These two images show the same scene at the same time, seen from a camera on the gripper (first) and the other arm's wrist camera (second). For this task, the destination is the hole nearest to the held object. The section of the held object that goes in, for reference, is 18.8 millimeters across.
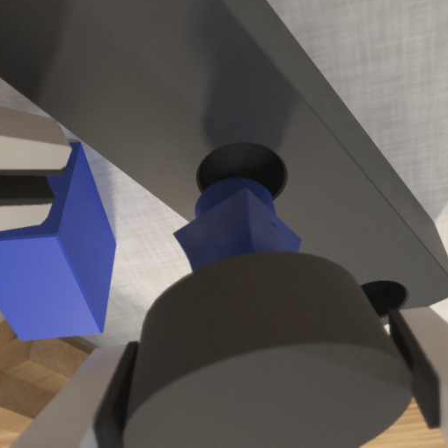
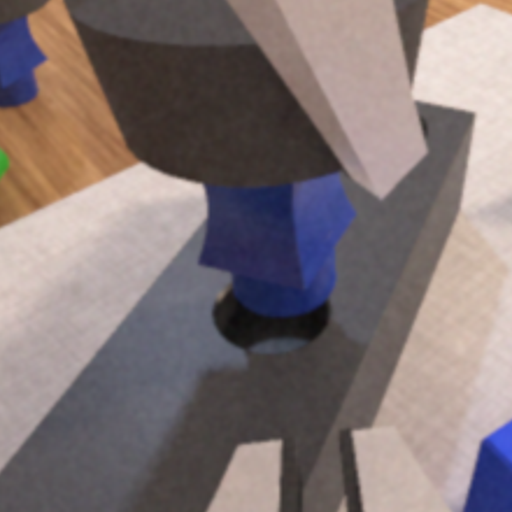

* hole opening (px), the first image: [242, 178]
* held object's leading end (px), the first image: [233, 205]
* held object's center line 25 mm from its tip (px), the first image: [249, 288]
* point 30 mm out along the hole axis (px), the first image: [249, 273]
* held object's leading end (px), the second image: [285, 283]
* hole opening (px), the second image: [272, 309]
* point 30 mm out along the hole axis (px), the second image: [264, 179]
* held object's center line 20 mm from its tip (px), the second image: [274, 190]
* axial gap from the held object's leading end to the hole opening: 7.8 mm
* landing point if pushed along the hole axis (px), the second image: [286, 313]
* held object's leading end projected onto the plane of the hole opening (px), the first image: [232, 184]
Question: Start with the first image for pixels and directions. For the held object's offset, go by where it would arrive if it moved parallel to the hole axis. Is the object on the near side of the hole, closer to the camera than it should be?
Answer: No
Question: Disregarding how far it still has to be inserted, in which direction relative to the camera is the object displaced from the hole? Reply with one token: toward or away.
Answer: away
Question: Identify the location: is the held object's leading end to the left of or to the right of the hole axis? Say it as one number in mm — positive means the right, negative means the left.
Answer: -2.4
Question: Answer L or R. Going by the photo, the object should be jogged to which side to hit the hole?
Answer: R
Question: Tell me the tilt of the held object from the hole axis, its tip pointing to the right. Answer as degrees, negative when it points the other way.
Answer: -5.2
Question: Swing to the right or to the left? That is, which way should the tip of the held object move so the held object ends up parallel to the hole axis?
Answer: right
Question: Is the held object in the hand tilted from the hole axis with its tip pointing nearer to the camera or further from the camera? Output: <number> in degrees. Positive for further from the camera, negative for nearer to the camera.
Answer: 0.7
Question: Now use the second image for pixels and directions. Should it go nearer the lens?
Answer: No
